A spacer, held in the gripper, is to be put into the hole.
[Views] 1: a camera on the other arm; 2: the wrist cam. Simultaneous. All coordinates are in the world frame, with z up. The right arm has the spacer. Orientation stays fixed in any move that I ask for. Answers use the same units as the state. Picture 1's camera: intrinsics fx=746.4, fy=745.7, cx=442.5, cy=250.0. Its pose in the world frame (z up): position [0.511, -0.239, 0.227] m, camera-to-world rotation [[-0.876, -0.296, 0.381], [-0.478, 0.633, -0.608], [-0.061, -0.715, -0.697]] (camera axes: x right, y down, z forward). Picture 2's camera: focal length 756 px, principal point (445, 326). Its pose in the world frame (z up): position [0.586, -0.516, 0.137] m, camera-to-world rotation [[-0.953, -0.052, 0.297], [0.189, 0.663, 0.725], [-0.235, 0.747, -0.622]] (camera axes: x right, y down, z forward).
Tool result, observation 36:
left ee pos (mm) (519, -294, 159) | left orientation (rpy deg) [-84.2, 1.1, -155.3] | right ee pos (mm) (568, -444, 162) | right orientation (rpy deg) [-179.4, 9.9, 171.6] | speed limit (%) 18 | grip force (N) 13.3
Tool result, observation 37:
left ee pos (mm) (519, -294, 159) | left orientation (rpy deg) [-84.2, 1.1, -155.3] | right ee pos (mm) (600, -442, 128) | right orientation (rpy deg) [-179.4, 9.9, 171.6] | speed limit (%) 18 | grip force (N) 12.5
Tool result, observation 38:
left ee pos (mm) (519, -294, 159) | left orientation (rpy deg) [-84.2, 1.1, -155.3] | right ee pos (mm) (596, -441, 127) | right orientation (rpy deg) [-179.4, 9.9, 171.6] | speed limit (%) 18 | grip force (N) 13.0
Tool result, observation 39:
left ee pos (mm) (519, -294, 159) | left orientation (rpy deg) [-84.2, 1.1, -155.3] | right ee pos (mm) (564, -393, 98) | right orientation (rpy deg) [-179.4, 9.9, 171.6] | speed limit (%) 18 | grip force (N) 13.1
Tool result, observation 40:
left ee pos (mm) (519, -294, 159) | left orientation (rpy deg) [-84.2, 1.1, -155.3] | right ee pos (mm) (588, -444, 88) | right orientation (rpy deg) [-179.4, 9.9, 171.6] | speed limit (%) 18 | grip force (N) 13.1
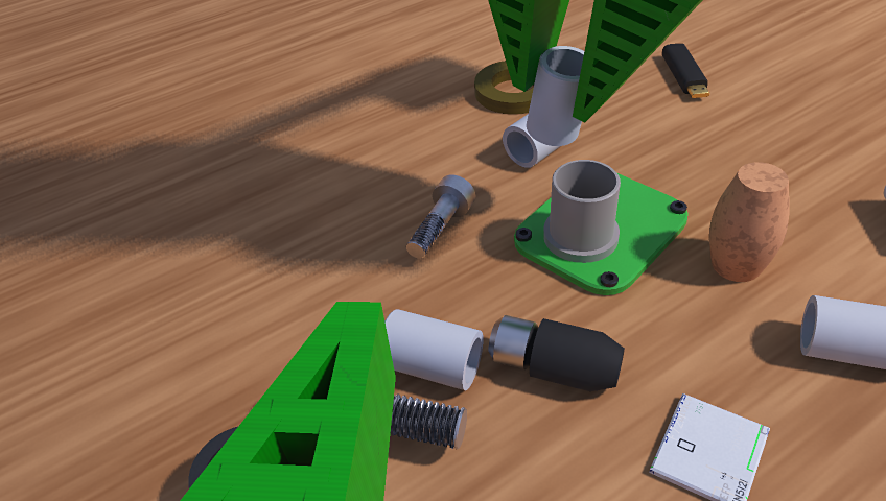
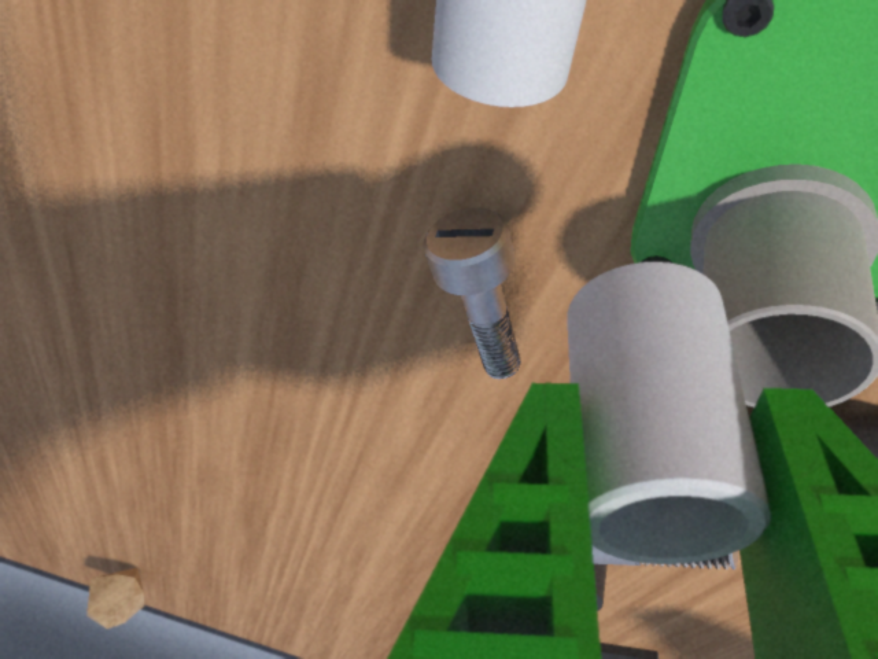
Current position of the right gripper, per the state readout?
(588, -444, 88)

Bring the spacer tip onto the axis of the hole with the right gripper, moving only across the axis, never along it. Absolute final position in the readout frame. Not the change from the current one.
(569, -429, 88)
